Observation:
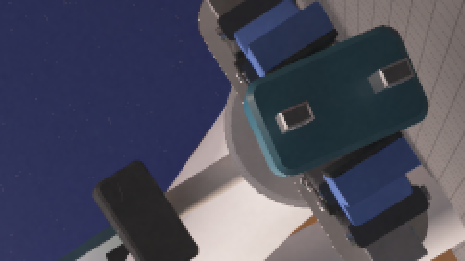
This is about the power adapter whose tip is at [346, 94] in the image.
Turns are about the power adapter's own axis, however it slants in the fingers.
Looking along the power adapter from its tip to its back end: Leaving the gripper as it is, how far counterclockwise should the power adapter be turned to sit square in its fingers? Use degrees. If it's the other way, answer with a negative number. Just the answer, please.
9
